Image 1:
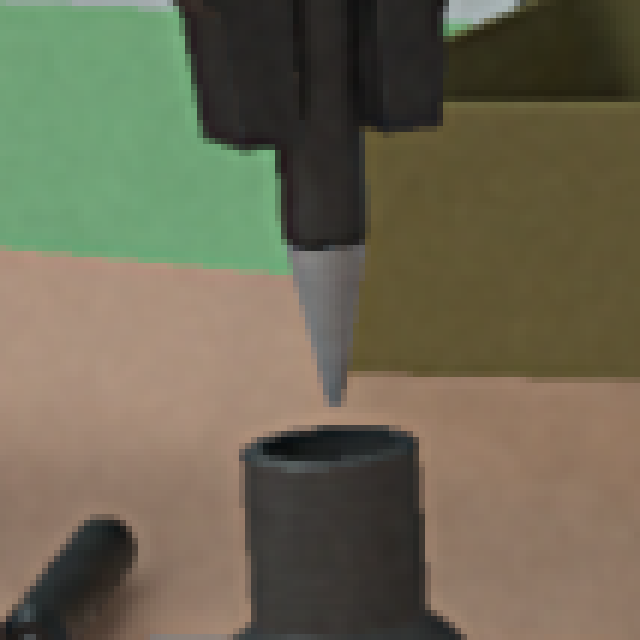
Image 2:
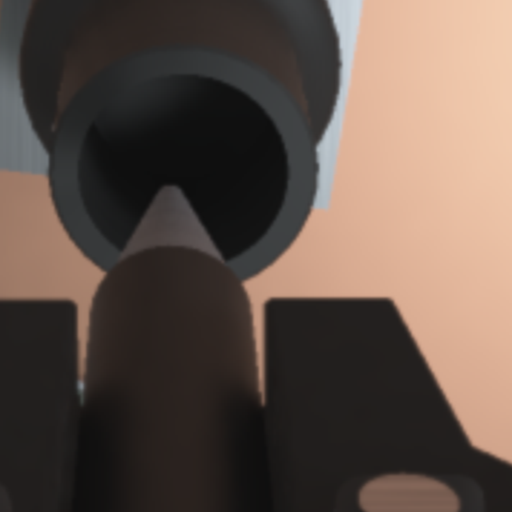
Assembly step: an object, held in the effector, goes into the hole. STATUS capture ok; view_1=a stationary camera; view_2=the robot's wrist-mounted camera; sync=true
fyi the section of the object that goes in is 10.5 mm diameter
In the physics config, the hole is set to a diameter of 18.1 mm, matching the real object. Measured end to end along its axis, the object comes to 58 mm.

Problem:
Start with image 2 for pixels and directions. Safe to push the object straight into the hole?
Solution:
Yes. It's lined up and straight, so guide it straight in.
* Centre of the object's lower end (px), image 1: (335, 404)
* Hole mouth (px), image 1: (329, 444)
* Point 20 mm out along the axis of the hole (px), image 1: (320, 293)
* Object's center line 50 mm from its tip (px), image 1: (312, 24)
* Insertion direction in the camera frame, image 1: [0.05, 0.99, 0.13]
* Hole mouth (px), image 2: (183, 173)
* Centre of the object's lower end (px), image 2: (169, 197)
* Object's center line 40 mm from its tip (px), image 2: (172, 452)
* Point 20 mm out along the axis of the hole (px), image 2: (186, 274)
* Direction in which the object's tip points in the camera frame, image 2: [0.02, -0.25, 0.97]
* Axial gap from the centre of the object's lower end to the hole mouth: 5 mm
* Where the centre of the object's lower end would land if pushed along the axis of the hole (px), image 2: (169, 174)
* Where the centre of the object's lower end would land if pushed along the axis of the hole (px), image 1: (337, 442)

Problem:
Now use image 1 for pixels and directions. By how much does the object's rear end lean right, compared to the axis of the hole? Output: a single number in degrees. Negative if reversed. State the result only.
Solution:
0

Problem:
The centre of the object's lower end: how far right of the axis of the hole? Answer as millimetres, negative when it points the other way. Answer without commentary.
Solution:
+1
